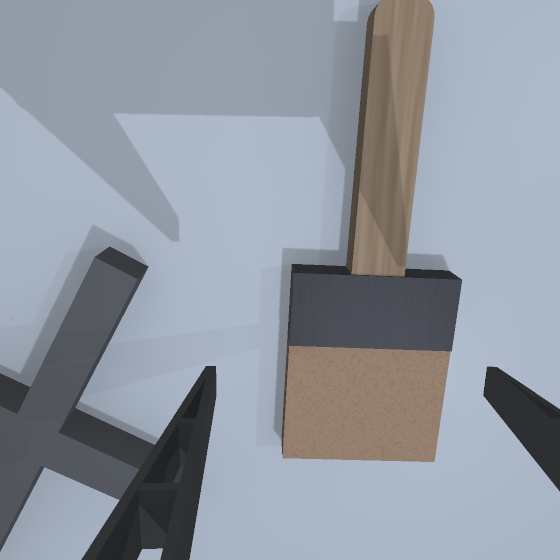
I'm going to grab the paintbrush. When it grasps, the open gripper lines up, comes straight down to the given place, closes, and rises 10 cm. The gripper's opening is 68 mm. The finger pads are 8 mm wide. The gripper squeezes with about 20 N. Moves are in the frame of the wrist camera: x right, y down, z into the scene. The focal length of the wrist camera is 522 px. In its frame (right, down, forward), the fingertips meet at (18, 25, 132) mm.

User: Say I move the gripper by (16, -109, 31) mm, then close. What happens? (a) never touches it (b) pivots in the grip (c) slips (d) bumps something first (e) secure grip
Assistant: e

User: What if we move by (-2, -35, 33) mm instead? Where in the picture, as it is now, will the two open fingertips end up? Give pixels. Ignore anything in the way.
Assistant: (224, 249) and (439, 251)
